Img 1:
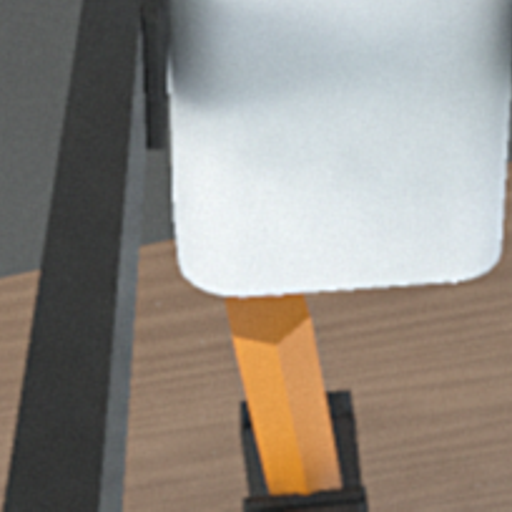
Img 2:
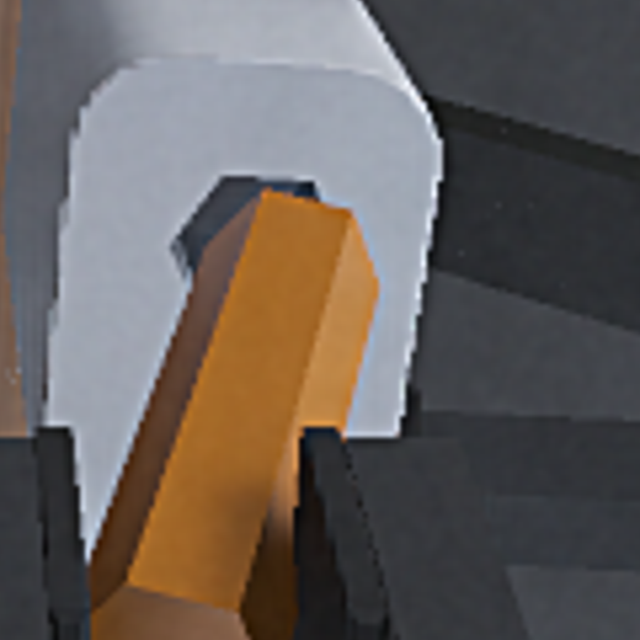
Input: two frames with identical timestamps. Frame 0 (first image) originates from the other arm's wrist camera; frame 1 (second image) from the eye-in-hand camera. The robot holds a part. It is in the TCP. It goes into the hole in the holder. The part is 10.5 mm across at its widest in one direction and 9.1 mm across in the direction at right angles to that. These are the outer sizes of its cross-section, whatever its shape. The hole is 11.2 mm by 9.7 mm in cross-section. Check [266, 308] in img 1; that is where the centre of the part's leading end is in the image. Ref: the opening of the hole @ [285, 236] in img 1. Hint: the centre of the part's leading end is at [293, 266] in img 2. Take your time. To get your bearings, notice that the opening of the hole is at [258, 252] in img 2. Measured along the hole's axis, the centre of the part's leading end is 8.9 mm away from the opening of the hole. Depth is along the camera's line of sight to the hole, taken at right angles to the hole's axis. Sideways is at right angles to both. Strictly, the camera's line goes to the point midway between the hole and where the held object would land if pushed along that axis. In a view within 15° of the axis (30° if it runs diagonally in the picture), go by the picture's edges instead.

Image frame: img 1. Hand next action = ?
Tilt the part's rear end 7.3 degrees to the left and 15.9 degrees nearer to the camera, pivoting on its leading end. Roll it 4.0 degrees anticlockwise, as seen from its rear end. Move the part 2 mm to the right and 1 mm further from the camera. Then guide it straight in.
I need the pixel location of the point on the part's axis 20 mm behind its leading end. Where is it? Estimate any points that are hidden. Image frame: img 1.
[288, 411]
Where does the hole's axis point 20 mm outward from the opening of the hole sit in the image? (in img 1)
[286, 382]
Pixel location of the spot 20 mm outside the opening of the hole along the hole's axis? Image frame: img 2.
[302, 373]
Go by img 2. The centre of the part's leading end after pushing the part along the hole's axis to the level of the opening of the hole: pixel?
[273, 217]
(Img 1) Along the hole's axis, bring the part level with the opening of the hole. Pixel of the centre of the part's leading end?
[266, 241]
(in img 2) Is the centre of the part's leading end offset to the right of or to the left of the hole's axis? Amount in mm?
right, 2 mm
